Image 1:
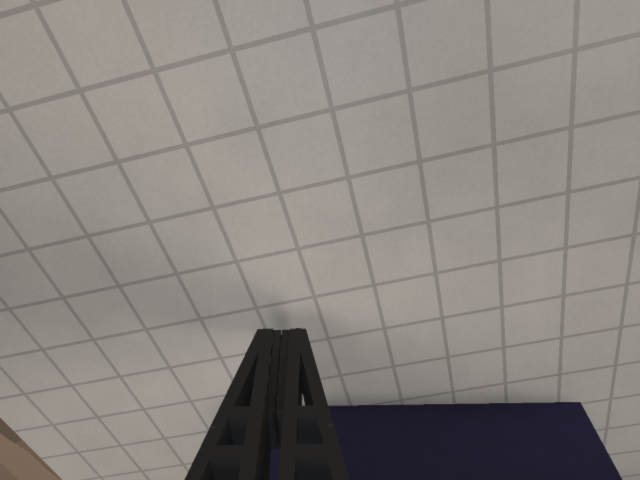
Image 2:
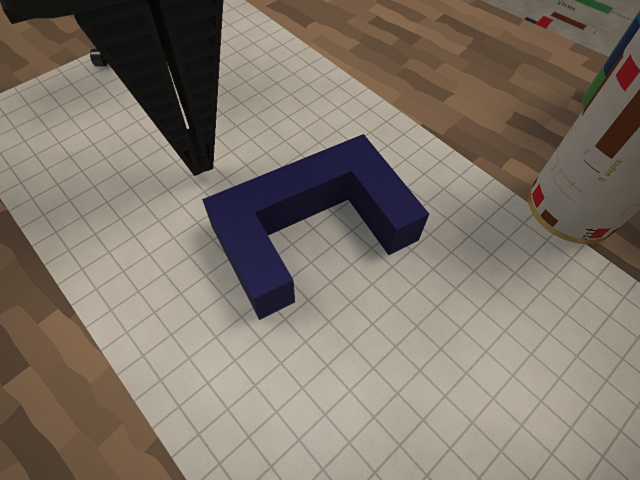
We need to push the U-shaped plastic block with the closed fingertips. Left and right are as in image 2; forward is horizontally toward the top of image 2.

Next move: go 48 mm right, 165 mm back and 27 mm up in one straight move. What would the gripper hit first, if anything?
The U-shaped plastic block
